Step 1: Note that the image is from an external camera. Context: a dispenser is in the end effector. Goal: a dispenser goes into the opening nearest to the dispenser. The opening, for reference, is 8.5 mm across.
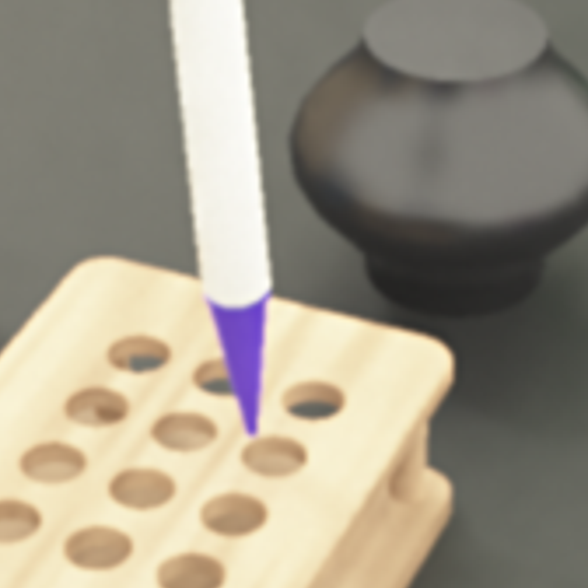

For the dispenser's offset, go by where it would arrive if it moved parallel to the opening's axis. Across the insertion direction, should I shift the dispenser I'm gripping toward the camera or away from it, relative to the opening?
I should shift it toward the camera.
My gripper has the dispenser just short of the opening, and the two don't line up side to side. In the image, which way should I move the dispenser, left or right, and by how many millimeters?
Right, 3 mm
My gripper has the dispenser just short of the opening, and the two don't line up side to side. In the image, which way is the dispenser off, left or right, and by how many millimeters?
Left, 3 mm
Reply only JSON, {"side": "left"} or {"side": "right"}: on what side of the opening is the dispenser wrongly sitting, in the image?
{"side": "left"}
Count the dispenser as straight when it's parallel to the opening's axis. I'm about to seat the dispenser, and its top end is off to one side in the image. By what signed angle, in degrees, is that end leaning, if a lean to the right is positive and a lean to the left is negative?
-4°
